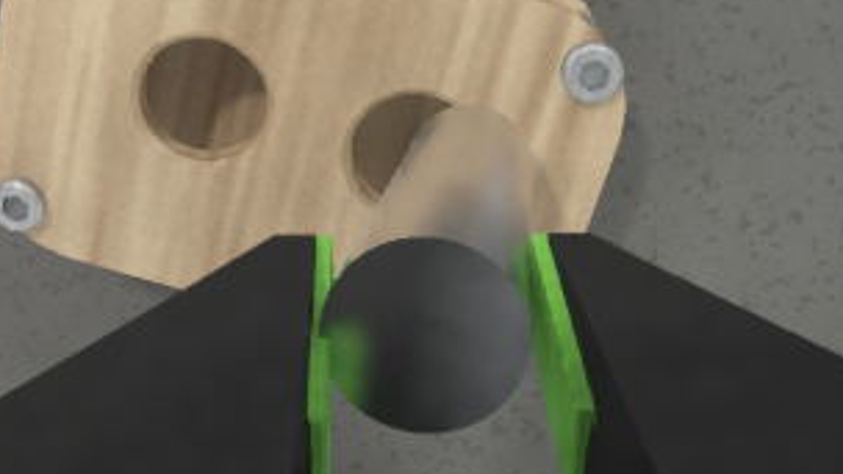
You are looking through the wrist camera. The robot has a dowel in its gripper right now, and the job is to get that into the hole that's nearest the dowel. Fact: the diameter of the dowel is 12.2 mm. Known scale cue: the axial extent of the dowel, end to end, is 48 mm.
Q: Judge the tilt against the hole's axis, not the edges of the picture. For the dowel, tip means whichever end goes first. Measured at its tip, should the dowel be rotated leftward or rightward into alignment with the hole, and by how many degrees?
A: Leftward, 5°
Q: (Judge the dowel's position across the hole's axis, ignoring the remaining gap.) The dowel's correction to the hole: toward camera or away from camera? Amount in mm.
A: Away from camera, 2.3 mm.
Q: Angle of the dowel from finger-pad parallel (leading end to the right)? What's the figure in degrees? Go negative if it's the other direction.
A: 9
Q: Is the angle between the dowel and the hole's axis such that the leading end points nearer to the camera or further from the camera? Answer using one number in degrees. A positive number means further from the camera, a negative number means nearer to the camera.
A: 12
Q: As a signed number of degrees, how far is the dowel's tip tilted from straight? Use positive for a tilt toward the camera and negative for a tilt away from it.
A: -12°
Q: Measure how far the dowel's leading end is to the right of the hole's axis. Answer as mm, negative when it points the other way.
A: 5.6
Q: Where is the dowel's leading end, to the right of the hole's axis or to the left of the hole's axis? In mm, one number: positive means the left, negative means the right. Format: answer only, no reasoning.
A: -5.6
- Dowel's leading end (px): (469, 164)
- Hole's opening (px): (414, 158)
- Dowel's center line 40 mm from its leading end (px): (435, 295)
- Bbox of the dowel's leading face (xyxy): [409, 104, 530, 223]
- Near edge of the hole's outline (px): (412, 96)
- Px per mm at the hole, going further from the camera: 8.6
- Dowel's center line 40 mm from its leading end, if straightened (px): (489, 406)
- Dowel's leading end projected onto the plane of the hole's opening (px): (467, 136)
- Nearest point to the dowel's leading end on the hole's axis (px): (414, 188)
